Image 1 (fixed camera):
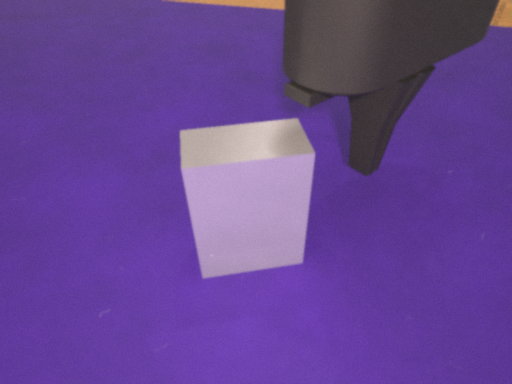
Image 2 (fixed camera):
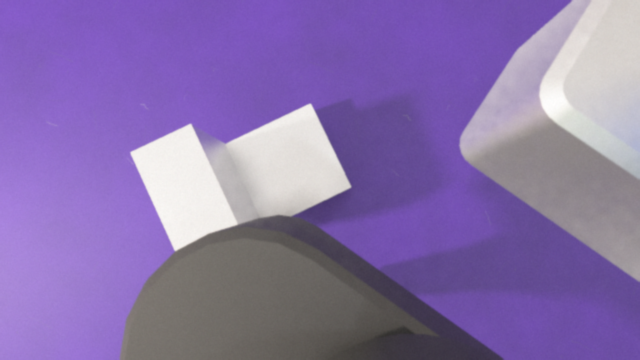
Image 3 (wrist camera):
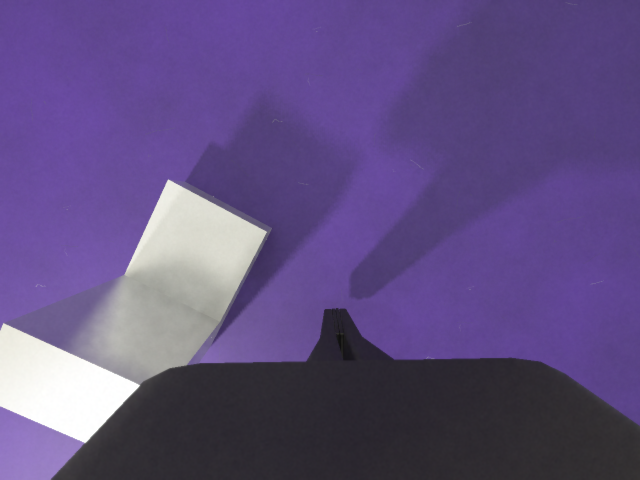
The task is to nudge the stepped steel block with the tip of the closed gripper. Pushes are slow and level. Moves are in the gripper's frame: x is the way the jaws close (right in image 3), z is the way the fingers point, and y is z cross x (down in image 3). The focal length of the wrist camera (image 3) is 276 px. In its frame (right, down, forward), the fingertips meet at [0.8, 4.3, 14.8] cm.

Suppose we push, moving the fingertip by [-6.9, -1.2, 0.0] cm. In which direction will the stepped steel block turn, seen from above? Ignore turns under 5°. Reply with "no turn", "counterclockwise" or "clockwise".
no turn

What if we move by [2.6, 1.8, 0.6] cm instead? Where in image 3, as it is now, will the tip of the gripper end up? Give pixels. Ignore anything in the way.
[380, 345]

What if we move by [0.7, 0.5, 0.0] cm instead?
[347, 330]

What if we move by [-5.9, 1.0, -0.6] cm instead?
[222, 345]

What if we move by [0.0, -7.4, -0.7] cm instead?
[336, 177]

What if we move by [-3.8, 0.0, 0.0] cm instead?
[263, 322]
